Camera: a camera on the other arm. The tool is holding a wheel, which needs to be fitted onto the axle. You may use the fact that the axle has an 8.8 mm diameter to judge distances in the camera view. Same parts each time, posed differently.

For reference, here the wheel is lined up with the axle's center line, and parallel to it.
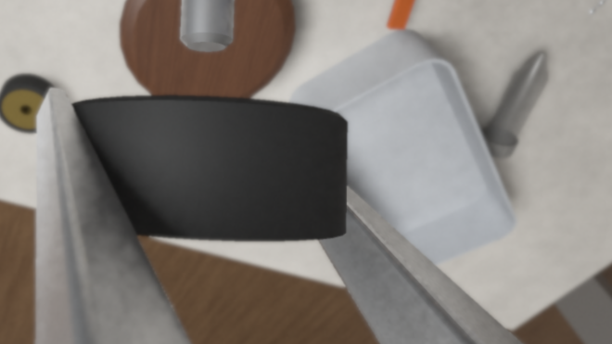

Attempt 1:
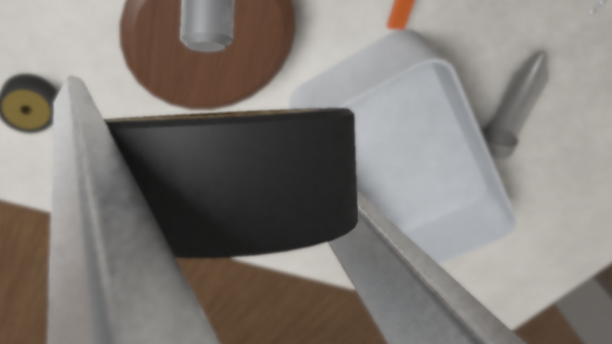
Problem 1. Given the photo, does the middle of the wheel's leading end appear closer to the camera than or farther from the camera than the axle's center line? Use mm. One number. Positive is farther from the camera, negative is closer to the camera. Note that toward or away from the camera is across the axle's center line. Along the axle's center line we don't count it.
0.7

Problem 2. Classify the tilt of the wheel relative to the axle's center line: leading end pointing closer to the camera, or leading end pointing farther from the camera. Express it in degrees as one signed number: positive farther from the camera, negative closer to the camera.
-8.0

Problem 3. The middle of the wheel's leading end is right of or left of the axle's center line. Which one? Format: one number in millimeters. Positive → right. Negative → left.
1.1

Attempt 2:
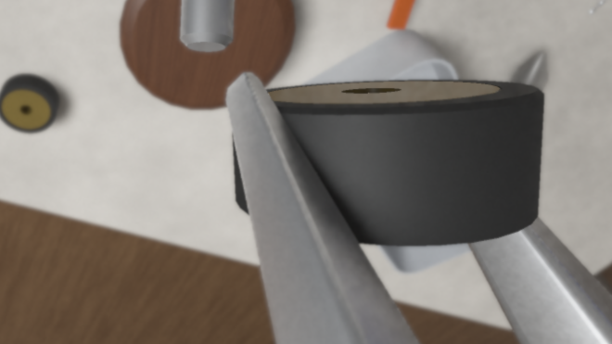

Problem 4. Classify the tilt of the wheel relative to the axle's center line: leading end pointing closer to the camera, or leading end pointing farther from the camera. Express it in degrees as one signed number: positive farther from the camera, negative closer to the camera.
-14.7

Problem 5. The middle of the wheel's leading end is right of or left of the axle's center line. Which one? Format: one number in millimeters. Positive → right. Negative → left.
26.3

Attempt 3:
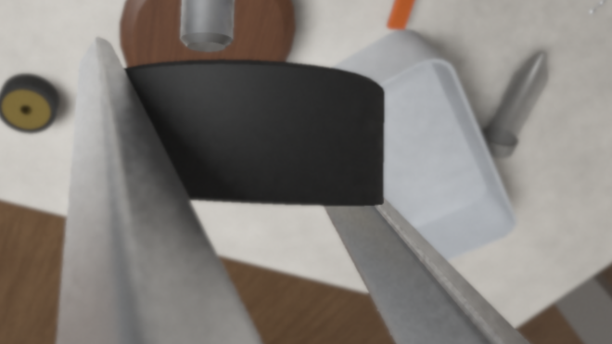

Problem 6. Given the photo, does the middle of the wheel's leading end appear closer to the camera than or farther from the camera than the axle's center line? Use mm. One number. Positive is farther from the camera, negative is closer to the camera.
-0.1

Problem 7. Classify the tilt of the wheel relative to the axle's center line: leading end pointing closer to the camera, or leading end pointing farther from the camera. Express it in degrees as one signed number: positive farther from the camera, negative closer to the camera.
0.0

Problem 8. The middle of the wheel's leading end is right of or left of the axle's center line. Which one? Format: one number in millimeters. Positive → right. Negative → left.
5.1

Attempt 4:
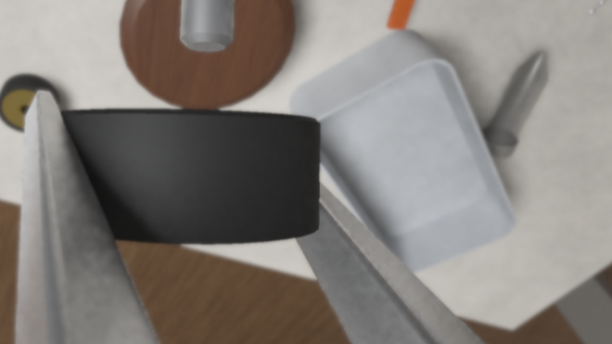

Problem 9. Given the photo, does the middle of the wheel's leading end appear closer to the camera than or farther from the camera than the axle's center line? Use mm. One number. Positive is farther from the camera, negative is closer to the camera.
3.4

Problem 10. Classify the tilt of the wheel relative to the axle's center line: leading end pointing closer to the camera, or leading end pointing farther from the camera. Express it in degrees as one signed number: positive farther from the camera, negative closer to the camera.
-3.1

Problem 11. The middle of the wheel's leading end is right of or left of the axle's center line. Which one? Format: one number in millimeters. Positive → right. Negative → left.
-3.1

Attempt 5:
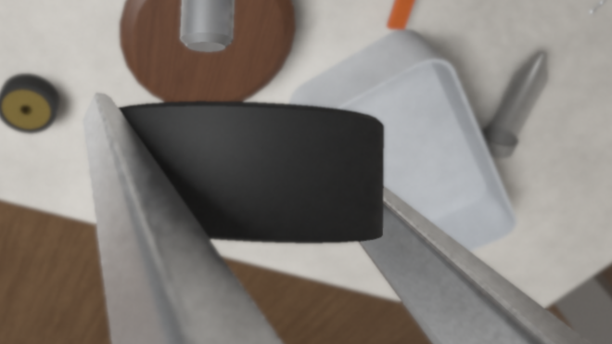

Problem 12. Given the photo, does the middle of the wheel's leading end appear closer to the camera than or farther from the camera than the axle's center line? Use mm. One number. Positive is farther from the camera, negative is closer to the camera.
2.4

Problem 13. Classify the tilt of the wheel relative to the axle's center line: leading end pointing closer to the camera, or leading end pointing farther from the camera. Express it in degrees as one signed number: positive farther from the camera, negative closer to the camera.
0.0

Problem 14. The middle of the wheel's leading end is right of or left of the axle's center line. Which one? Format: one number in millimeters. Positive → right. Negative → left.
5.9
